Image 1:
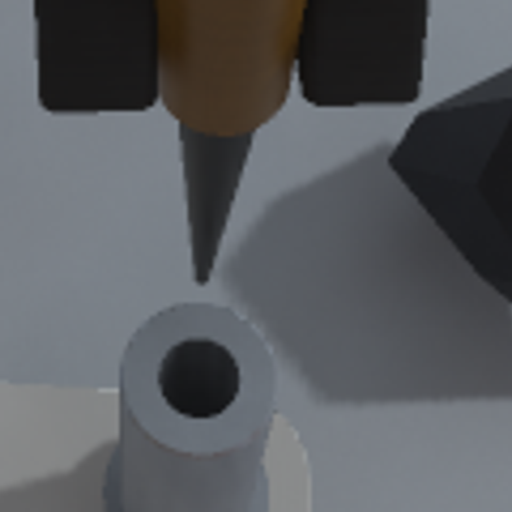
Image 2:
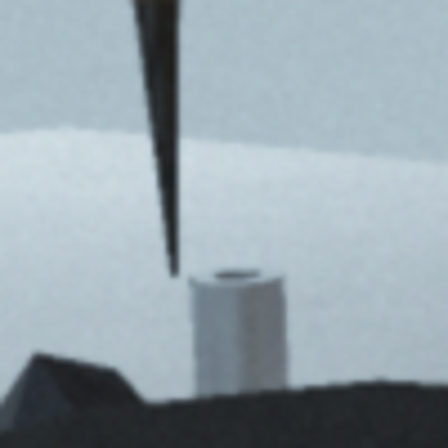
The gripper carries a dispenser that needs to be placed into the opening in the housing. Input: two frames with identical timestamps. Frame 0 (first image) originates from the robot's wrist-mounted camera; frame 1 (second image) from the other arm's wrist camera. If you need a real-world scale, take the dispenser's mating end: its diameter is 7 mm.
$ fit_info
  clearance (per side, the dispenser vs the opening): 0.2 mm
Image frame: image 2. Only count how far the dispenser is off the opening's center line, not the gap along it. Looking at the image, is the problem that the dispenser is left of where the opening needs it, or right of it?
It's left of it.
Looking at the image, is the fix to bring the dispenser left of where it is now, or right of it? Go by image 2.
The fix is to bring it right.
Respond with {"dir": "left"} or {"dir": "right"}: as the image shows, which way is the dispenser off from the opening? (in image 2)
{"dir": "left"}
